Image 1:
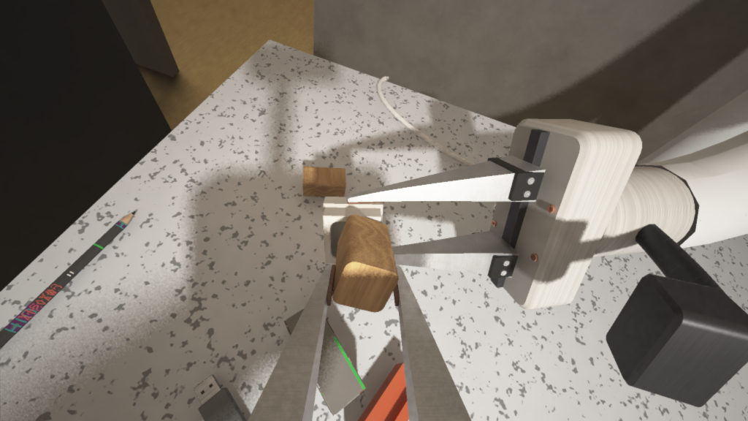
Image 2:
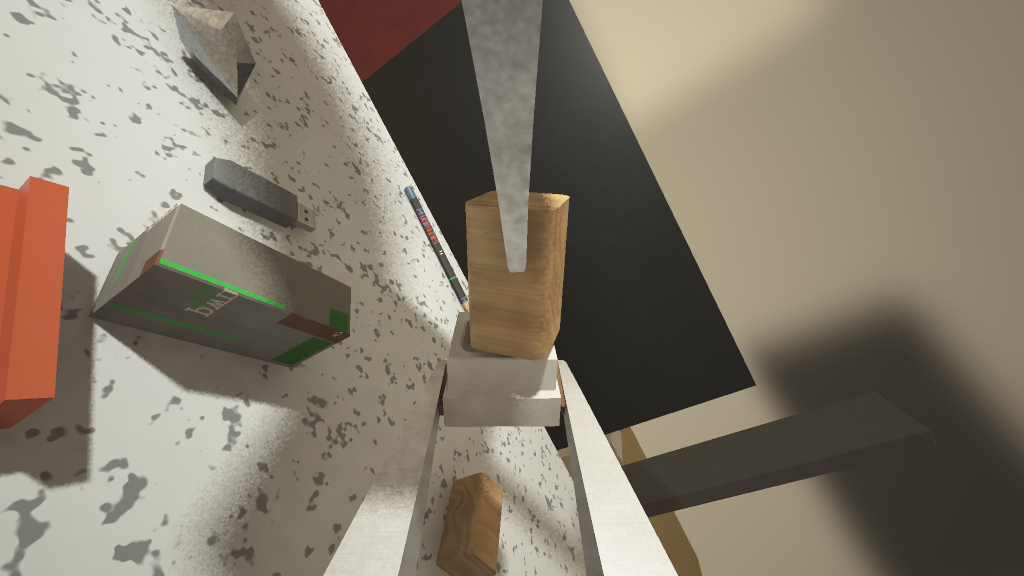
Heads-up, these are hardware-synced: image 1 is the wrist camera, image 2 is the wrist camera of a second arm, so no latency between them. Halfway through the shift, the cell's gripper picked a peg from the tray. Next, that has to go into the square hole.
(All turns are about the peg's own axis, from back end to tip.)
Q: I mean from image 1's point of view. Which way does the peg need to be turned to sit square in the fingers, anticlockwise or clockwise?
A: Anticlockwise
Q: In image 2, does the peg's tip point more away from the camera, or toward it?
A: Away
